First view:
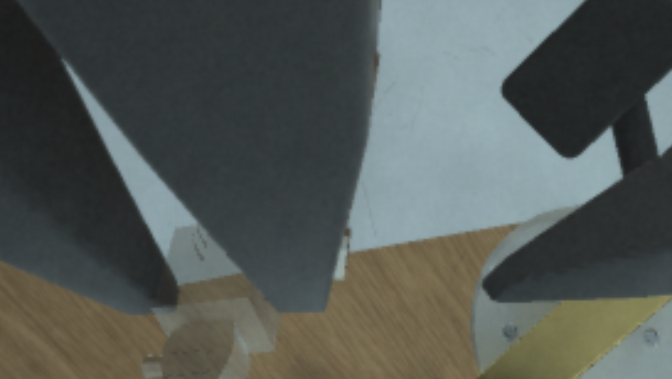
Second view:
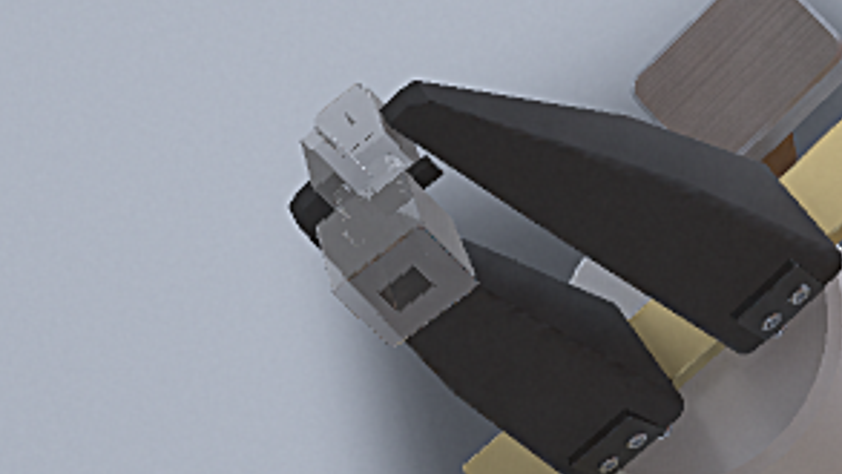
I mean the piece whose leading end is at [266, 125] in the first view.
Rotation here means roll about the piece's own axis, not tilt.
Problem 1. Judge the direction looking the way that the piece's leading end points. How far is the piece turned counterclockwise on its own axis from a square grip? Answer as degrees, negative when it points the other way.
8

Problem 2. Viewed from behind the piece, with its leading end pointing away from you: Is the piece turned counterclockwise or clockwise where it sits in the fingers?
counterclockwise
